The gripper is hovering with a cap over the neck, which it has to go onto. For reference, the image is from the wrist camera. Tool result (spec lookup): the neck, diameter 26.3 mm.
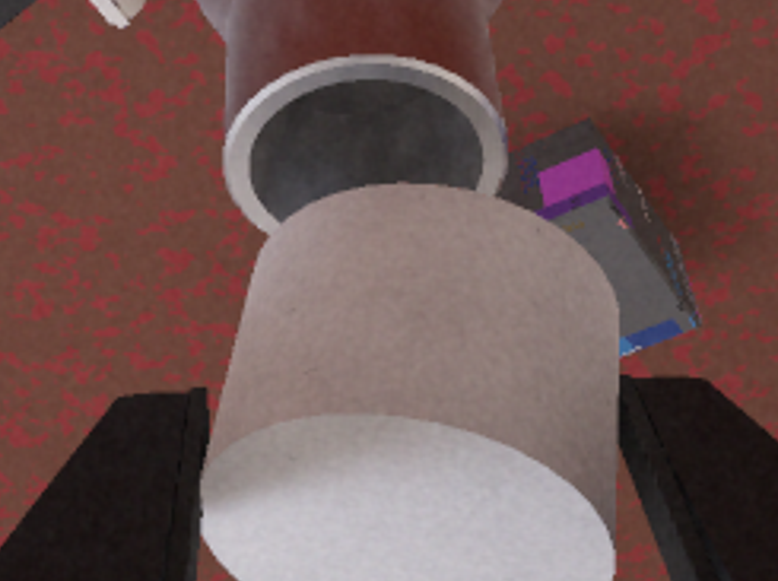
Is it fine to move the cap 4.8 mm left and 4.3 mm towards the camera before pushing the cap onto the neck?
No. Tilt the cap's back end 11 degrees right, pivoting on its leading end. Then make that move, and push it straight on.

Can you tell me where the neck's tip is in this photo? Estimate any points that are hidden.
(366, 167)

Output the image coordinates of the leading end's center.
(432, 309)

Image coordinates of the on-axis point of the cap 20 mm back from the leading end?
(404, 514)

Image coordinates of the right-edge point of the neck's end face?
(503, 155)

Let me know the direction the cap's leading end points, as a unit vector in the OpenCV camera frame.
[0.18, -0.62, 0.76]

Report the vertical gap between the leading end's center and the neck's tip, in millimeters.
13.6 mm

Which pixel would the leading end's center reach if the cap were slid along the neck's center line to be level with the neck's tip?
(420, 195)

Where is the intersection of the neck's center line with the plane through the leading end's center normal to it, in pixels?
(374, 280)
